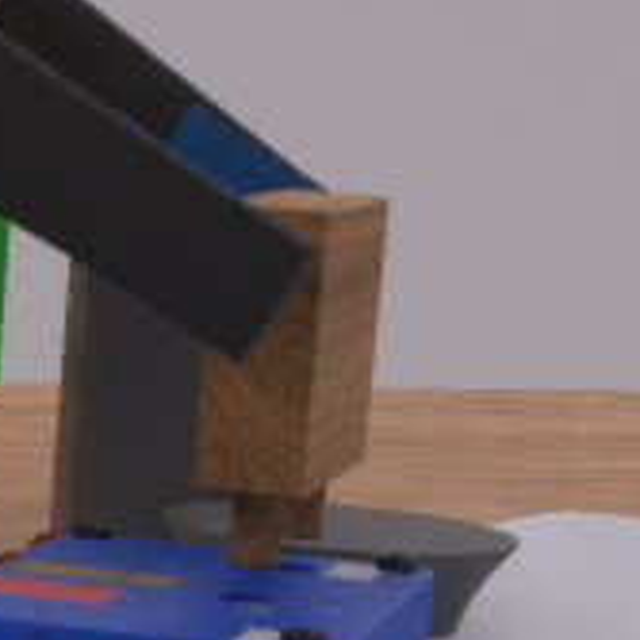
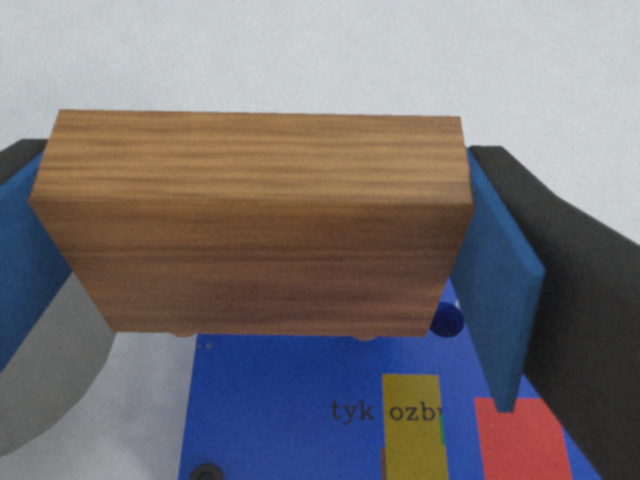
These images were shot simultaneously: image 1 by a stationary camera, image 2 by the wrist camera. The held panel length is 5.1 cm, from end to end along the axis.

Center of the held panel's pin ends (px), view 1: [275, 550]
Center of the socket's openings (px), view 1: [268, 582]
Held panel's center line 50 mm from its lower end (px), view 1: [306, 205]
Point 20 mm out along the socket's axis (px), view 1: [281, 443]
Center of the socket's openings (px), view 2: [358, 318]
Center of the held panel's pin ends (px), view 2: [274, 322]
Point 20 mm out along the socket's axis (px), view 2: [365, 268]
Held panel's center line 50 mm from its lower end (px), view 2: [256, 158]
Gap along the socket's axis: 2 mm
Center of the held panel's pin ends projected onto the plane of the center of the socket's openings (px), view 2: [275, 327]
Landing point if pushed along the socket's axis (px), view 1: [273, 566]
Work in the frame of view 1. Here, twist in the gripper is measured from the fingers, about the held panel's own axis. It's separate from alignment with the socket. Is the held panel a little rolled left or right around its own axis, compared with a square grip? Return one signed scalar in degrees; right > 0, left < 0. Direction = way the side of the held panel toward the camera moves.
0
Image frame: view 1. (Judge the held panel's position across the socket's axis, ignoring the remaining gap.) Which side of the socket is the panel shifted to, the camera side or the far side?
The far side, 17 mm.
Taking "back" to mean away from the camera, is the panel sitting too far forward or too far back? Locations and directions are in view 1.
too far back
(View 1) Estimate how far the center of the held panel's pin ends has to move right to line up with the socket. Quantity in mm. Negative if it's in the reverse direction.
-1
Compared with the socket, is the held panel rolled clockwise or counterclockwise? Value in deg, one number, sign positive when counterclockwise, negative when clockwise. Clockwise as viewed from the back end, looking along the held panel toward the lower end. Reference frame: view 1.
0
